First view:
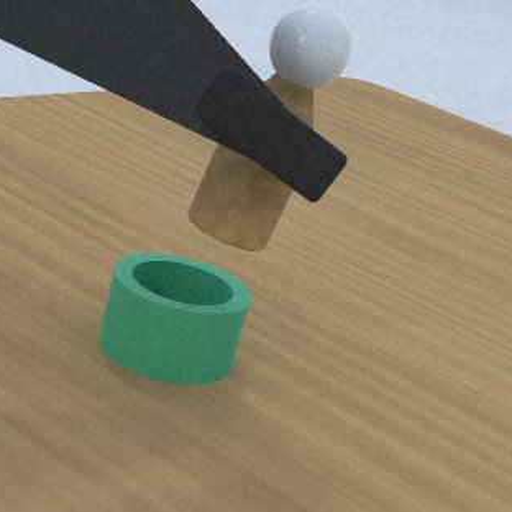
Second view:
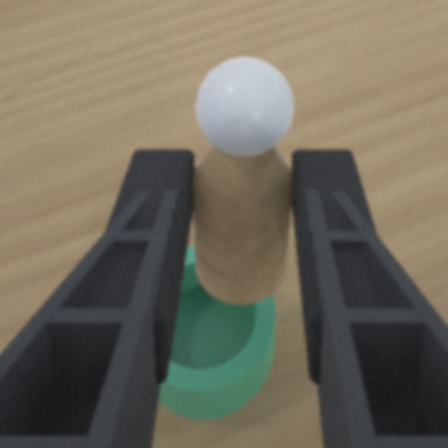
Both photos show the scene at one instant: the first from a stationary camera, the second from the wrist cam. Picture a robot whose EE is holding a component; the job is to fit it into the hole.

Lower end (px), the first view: (225, 232)
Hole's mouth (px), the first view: (182, 282)
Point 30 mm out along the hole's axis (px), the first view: (223, 119)
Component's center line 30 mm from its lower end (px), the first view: (301, 65)
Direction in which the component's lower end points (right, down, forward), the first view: [-0.37, 0.84, 0.39]
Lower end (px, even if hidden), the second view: (240, 265)
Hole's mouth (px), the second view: (202, 312)
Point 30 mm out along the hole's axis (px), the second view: (191, 219)
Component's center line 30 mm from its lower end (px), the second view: (244, 124)
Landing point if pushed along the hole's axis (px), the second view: (241, 300)
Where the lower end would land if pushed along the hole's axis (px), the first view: (207, 299)
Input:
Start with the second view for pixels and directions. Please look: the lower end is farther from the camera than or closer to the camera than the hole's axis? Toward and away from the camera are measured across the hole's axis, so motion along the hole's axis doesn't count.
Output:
Farther
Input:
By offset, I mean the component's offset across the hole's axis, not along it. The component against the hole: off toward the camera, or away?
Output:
away
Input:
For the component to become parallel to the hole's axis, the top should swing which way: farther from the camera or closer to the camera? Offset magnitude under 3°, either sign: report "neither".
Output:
Closer
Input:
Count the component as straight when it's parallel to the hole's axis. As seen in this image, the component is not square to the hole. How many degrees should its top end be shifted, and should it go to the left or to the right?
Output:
3 degrees, to the left
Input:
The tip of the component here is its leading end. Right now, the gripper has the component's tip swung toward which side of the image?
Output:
Left
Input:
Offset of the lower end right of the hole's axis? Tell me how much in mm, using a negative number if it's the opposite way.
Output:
6.8
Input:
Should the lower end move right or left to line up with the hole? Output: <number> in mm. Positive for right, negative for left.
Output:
-6.8
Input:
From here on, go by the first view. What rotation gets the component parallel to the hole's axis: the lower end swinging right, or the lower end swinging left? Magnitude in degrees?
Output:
Right, 10°
